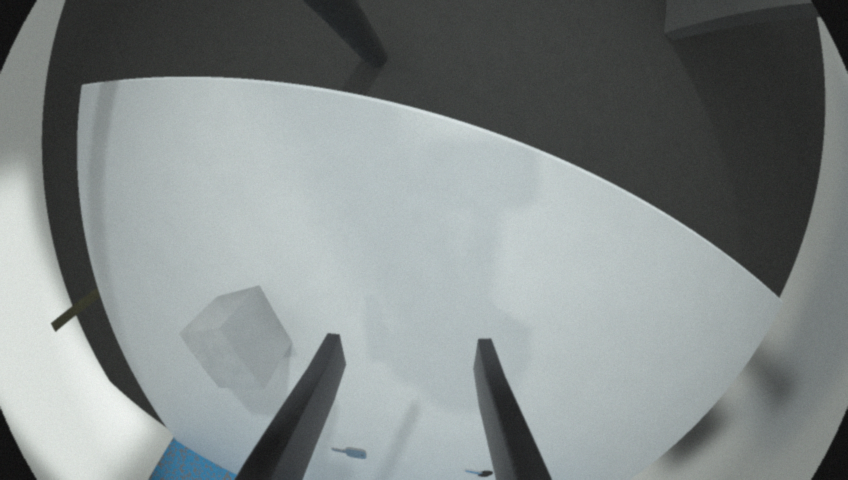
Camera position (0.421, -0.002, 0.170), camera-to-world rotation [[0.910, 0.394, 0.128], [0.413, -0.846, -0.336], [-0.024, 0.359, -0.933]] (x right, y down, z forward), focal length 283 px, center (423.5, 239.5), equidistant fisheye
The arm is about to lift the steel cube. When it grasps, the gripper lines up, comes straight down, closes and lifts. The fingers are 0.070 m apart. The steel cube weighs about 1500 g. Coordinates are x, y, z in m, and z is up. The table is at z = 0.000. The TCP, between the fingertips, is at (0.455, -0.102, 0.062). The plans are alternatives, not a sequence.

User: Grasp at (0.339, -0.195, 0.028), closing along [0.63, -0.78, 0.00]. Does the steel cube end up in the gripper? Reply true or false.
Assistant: true

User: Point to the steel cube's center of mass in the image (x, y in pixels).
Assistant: (236, 338)

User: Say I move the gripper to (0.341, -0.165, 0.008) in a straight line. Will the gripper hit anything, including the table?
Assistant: Yes

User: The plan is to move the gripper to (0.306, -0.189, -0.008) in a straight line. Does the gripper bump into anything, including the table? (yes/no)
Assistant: yes

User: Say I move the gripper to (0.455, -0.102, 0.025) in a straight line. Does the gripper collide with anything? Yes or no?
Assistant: No

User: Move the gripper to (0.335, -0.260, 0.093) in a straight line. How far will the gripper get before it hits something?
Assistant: All the way

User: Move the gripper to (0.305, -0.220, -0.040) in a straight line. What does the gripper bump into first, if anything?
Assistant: The steel cube
